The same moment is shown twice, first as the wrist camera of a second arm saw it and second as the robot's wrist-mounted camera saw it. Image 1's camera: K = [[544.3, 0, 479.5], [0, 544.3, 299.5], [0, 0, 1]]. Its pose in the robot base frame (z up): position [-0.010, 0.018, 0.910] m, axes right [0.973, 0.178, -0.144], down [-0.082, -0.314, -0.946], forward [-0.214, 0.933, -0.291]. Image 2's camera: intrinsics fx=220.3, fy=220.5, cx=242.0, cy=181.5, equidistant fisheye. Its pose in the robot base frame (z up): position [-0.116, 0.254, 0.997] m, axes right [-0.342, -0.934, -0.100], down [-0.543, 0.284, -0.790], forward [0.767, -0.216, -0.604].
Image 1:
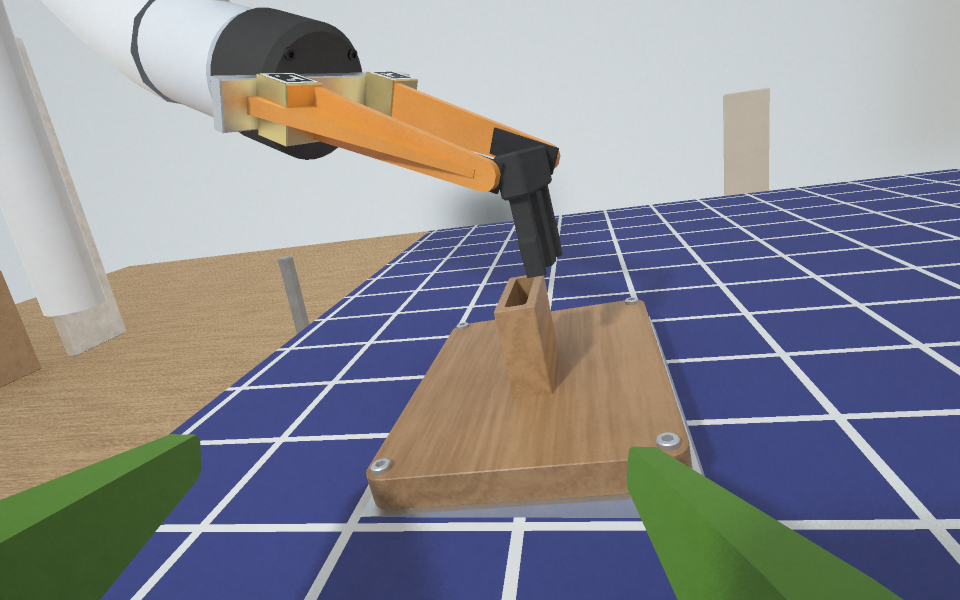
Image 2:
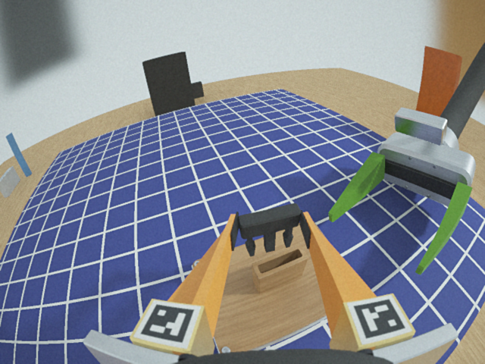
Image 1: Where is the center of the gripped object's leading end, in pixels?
(546, 265)
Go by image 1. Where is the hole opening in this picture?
(520, 290)
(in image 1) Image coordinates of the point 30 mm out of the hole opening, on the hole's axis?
(504, 210)
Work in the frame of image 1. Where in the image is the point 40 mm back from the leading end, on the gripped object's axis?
(521, 157)
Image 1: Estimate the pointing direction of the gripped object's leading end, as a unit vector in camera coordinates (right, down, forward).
[0.24, 0.94, 0.24]
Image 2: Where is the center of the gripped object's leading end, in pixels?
(269, 248)
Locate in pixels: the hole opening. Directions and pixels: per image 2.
(280, 261)
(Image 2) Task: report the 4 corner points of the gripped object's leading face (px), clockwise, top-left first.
(248, 249), (287, 239), (290, 246), (250, 256)
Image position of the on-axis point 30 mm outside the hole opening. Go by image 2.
(283, 239)
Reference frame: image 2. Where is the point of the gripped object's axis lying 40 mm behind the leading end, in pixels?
(269, 216)
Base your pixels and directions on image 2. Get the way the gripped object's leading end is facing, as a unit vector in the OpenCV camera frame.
[0.09, 0.72, 0.69]
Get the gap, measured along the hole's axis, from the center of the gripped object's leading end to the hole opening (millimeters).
6.6 mm
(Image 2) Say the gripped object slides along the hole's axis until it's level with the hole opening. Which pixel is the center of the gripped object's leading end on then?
(269, 252)
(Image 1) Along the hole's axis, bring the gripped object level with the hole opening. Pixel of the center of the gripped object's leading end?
(549, 282)
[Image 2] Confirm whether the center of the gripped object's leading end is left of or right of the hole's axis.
Left
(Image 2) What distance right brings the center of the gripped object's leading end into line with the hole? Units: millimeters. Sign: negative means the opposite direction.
9.3
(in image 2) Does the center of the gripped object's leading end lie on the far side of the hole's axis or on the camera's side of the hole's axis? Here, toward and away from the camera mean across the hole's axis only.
Far side
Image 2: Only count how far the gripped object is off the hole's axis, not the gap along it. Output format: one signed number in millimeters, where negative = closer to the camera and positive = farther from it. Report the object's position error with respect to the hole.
6.7
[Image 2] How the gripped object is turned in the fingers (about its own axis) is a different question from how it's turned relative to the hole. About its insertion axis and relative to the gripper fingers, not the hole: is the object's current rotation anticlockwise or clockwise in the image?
anticlockwise
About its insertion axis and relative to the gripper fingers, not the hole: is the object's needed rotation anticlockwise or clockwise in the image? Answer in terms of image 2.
clockwise
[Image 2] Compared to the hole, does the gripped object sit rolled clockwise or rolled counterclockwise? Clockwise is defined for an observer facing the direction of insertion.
Clockwise
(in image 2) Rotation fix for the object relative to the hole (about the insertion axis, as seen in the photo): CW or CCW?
CCW
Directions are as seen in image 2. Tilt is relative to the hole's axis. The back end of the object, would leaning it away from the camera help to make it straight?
Yes
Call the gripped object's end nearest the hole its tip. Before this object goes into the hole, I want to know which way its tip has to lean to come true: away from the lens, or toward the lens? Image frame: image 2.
Toward the lens
